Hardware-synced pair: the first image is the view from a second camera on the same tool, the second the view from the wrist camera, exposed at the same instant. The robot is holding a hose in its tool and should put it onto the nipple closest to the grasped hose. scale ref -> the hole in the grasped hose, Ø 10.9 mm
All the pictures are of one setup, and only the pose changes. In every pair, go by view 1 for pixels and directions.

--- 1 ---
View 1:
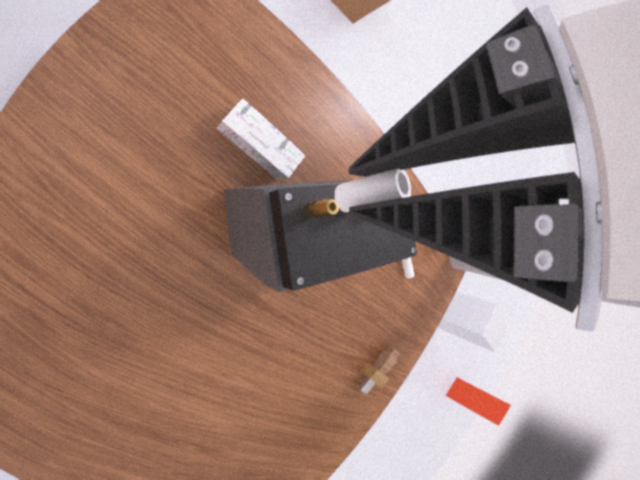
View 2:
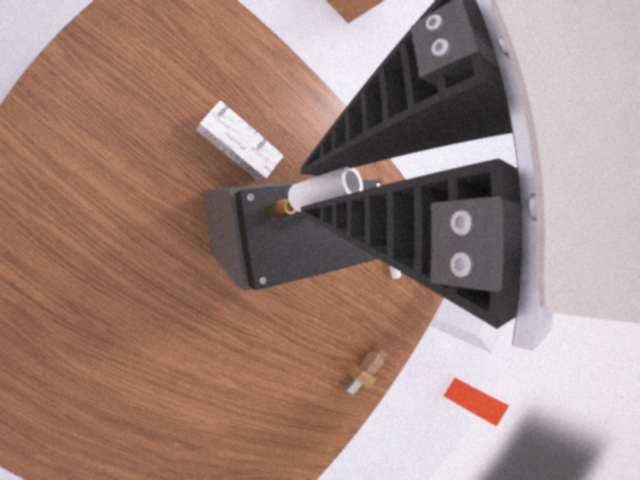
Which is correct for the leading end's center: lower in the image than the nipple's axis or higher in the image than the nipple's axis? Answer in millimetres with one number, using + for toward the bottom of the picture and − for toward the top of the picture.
-3.6
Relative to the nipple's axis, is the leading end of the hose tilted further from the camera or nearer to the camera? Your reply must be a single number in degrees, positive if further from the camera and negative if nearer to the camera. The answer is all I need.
-17
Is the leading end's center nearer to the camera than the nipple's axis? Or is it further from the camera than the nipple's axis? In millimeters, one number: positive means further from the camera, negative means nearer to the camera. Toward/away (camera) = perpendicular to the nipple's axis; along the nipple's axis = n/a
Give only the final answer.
0.8

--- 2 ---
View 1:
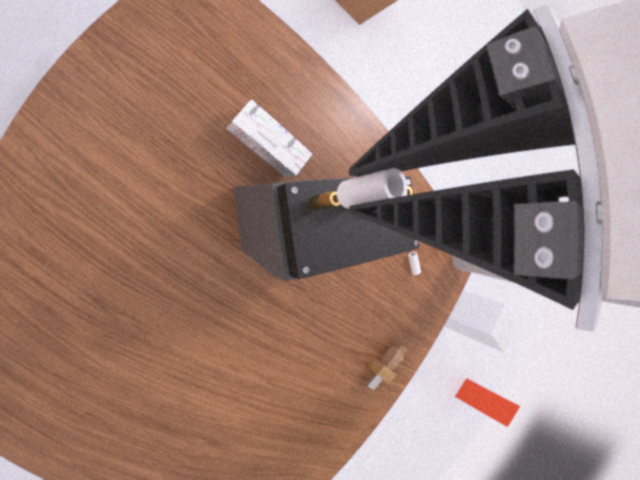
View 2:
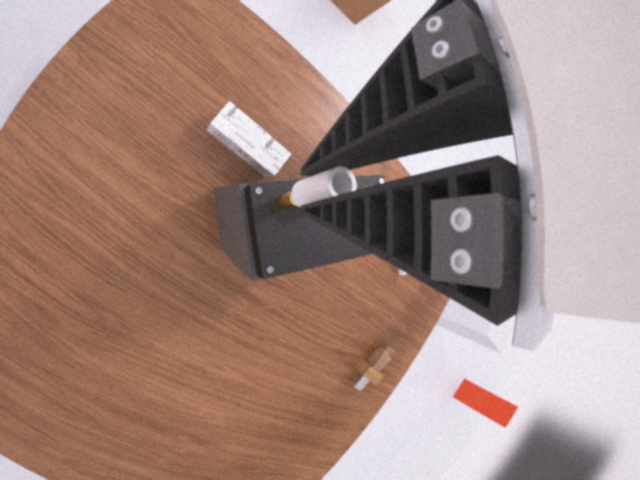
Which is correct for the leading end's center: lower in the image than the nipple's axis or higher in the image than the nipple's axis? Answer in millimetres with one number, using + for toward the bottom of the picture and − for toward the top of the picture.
-0.7
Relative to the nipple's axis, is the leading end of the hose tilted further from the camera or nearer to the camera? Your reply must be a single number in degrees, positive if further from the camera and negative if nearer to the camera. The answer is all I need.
-2
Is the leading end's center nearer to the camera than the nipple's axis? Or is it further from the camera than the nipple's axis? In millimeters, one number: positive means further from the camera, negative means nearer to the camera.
-3.1

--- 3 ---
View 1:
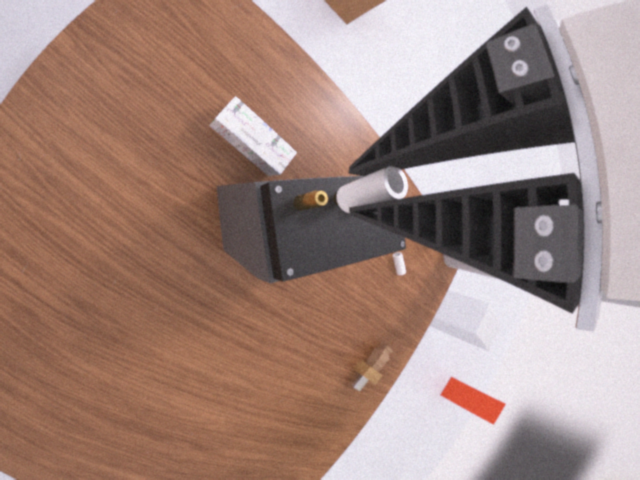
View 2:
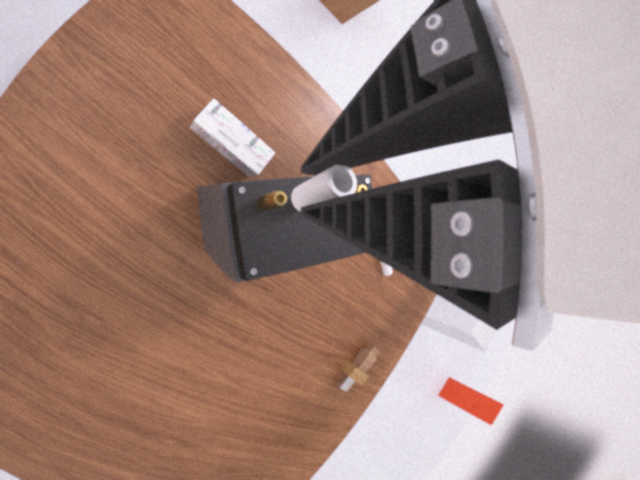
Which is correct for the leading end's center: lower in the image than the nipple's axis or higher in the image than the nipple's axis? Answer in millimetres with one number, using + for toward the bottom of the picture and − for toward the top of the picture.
3.5
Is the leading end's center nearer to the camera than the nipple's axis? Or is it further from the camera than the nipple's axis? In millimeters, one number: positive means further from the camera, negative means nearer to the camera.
5.5

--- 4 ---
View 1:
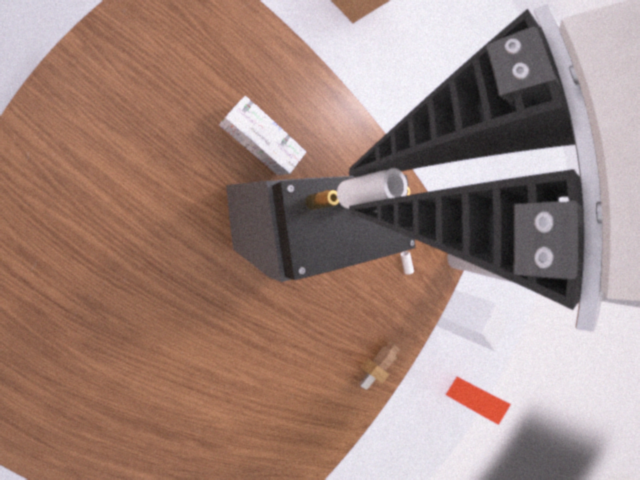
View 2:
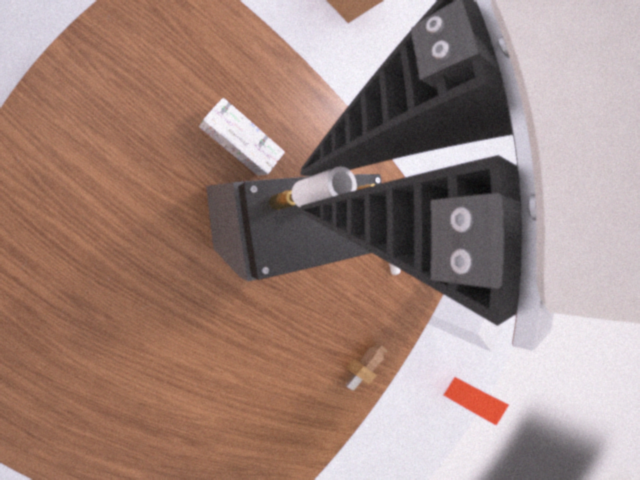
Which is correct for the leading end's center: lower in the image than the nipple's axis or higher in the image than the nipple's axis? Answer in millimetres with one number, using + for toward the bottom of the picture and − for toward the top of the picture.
-0.1
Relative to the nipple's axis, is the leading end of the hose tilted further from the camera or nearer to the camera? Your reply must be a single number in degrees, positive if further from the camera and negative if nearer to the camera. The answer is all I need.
0
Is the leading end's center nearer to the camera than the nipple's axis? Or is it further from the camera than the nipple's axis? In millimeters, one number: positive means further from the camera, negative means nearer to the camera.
-0.1
